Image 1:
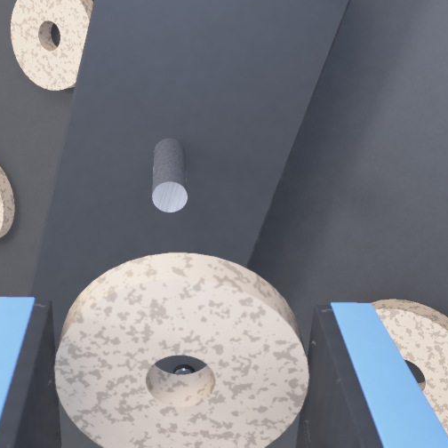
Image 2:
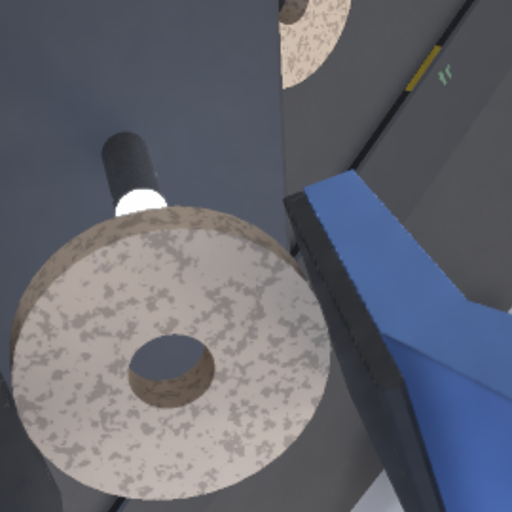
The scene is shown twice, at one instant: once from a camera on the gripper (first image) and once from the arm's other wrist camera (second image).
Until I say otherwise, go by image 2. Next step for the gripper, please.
Shift the held ring 2 mm right and 3 mm to the far side. Then push it straight on.
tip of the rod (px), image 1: (169, 197)
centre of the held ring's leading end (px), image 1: (180, 350)
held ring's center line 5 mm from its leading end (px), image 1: (180, 380)
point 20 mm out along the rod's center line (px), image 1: (170, 265)
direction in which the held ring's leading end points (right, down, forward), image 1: [0.03, -0.39, 0.92]
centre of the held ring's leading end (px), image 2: (163, 344)
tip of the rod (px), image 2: (141, 212)
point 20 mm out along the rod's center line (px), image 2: (164, 292)
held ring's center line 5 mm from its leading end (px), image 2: (171, 371)
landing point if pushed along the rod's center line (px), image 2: (123, 197)
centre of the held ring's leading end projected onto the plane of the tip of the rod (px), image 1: (176, 210)
